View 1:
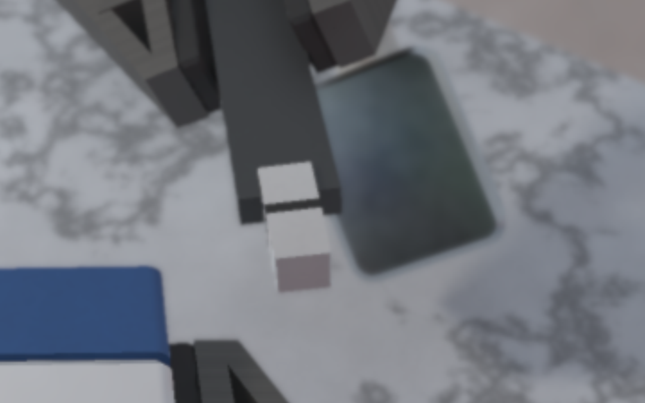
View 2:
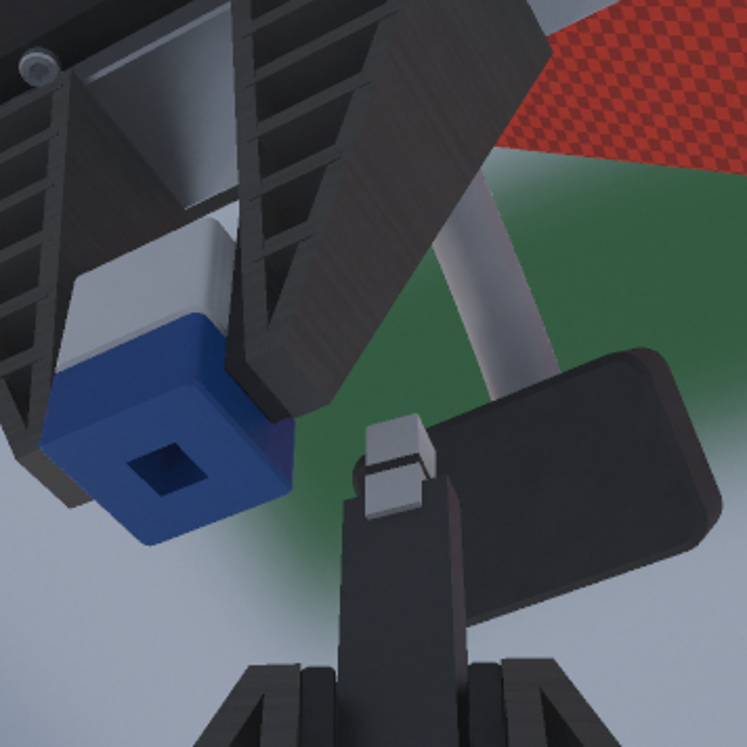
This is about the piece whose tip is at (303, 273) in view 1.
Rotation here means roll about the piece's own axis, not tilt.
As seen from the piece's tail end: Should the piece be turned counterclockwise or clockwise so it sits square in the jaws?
clockwise
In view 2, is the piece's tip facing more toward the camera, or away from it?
away
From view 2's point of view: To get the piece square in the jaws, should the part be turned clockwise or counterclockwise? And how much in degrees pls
clockwise, 18°
